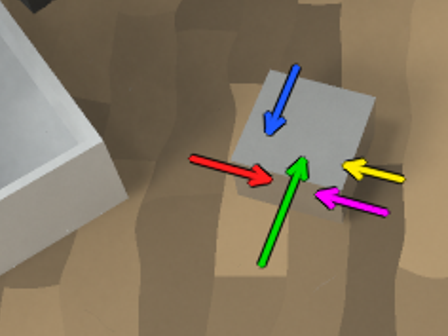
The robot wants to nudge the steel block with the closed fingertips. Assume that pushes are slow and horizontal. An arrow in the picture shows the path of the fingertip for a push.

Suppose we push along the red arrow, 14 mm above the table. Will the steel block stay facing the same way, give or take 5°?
No.
